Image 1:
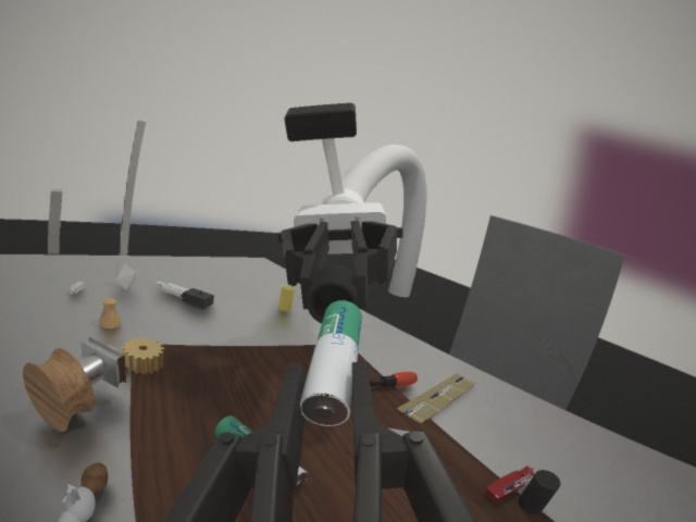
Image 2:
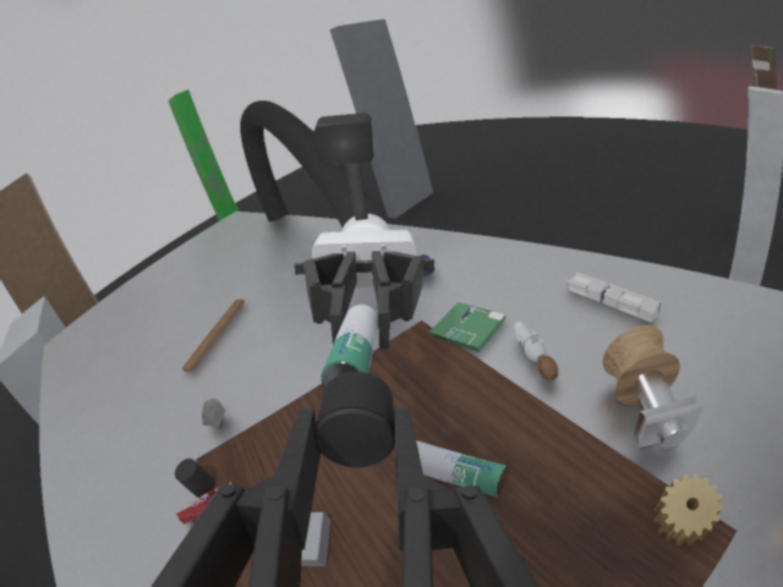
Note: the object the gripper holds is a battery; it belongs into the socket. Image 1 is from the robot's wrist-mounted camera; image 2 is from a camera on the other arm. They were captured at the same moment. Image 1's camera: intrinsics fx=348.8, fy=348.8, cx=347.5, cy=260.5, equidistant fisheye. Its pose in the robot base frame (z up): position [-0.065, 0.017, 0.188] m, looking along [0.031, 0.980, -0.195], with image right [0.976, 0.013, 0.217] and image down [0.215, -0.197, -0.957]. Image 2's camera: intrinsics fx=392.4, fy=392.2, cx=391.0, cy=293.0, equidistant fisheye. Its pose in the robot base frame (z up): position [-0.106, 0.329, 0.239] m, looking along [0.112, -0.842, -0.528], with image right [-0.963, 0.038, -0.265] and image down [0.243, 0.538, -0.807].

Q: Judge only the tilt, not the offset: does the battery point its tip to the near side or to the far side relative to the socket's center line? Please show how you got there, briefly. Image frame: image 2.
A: Tip at [342, 380]
50 mm back along its center line: [357, 334]
If it were straight, that would be at [350, 331]
The difference has a component of 2.2 px to the far side
At about 1.55 px/mm, that's 2.2 / 1.55 = 1.4 mm
Its back end leans asin(1.4 / 50) = 2° that way, so its tip points to the near side
Final answer: near side
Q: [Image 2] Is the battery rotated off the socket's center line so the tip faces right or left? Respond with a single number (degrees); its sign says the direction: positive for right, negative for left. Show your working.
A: Tip at [342, 380]
50 mm back along its center line: [357, 334]
If it were straight, that would be at [350, 331]
The difference has a component of 8.1 px right
At about 1.75 px/mm, that's 8.1 / 1.75 = 4.6 mm
Its back end leans asin(4.6 / 50) = 5° that way, so its tip points left
Final answer: -5
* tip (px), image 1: [343, 316]
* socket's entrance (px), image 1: [331, 304]
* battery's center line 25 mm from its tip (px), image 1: [337, 343]
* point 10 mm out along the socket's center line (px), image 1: [330, 313]
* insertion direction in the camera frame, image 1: [0.01, -0.38, 0.92]
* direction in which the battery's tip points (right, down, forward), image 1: [0.10, -0.42, 0.90]
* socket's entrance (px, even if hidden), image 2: [357, 401]
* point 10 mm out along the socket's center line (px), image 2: [358, 387]
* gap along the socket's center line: 14.6 mm
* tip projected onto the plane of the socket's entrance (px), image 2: [340, 399]
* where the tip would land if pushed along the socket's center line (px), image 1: [344, 303]
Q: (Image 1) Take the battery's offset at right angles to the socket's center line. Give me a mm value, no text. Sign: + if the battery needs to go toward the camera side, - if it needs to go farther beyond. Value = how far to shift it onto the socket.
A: -1.7
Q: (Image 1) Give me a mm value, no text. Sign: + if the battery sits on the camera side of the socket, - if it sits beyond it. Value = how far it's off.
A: 1.7
